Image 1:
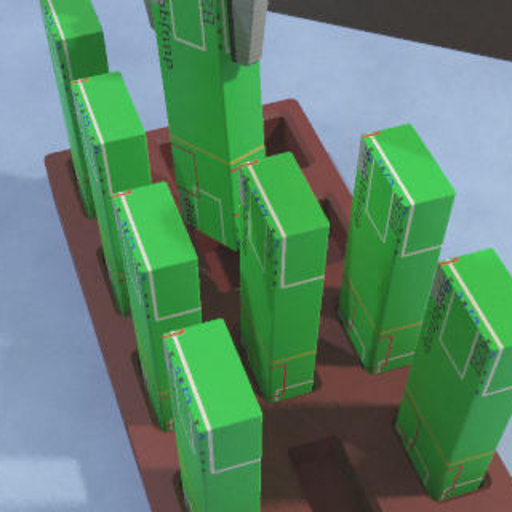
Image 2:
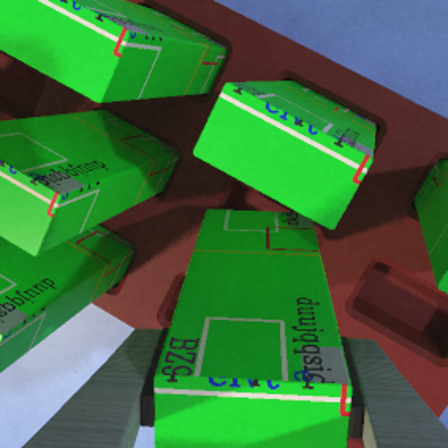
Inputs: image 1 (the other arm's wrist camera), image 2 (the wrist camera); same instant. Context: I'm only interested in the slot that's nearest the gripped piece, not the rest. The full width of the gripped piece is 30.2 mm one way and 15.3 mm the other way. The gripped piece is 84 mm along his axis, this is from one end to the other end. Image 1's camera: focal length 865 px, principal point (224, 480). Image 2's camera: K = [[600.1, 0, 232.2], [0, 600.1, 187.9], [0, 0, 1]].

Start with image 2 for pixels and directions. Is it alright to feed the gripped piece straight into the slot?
No. Swing the gripped piece's rear end 11° left and 5° toward the top of the picture, pivoting on its tip. Twist it 24° clockwise, as seen from its rear end. Move the gripped piece 1 mm toward the bottom of the picture. Then guide it straight in.
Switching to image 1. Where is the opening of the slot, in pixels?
(229, 251)
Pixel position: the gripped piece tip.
(224, 226)
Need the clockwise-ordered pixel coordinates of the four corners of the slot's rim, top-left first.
(193, 226), (238, 215), (267, 277), (220, 289)
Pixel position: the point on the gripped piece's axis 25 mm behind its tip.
(218, 160)
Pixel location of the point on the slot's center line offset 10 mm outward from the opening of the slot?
(229, 230)
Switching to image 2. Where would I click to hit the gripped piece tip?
(257, 236)
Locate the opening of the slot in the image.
(263, 230)
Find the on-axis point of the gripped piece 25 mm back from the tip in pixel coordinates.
(256, 270)
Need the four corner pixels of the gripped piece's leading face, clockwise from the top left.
(205, 208), (311, 212), (308, 262), (205, 258)
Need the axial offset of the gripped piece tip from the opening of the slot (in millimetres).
12
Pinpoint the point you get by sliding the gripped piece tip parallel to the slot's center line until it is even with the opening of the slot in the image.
(265, 226)
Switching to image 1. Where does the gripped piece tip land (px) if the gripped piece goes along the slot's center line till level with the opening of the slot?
(225, 252)
